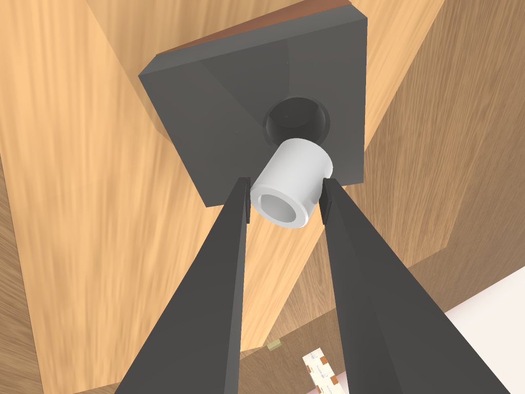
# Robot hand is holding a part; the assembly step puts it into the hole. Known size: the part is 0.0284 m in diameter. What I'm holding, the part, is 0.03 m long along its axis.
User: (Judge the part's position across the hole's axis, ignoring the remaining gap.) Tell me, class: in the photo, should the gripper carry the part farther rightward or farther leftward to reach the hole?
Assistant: It should carry it farther leftward.
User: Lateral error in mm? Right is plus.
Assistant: 1.4 mm
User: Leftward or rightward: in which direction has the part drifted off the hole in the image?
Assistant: Rightward
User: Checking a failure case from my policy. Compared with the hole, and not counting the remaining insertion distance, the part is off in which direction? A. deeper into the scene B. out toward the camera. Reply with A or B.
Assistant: A
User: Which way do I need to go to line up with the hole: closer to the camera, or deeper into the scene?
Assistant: Closer to the camera.
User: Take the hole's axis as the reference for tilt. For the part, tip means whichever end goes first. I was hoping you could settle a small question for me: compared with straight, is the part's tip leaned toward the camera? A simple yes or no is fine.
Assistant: Yes
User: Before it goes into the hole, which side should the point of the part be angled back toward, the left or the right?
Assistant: It should be angled back toward the left.
